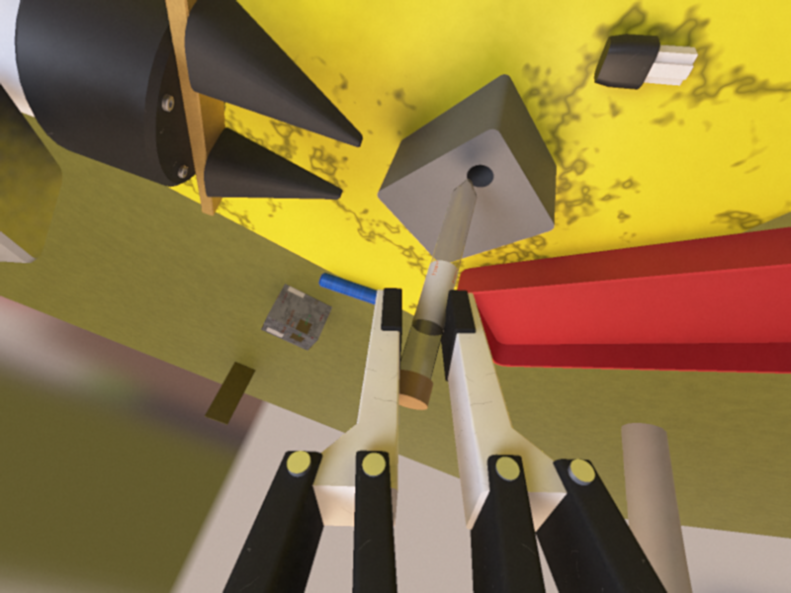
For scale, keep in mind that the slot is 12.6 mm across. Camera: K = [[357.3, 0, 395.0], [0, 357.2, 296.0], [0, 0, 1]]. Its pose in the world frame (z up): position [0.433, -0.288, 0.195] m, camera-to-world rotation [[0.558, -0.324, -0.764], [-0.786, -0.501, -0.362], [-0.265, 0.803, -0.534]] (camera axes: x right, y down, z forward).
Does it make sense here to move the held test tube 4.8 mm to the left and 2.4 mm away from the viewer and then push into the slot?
No. That move goes the wrong way. Tilt the held test tube's rear end 3° toward the viewer, pivoting on its tip. Shift the held test tube 4.8 mm to the right and 2.4 mm away from the viewer. Then slide it straight in.
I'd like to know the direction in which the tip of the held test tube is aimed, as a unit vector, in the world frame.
[0.05, 0.01, -1.00]
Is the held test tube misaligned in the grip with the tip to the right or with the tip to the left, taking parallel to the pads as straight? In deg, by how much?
15° right
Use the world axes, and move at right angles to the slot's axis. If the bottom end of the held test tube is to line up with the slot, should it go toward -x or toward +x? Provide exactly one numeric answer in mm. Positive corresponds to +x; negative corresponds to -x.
0.8
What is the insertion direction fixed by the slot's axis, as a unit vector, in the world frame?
[0.00, 0.00, -1.00]
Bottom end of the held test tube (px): (468, 181)
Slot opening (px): (480, 176)
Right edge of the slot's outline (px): (493, 178)
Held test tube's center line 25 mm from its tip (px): (457, 220)
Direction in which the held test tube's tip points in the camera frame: [0.29, -0.82, 0.49]
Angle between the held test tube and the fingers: 25°
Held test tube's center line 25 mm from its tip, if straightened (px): (458, 219)
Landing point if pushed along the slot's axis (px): (471, 170)
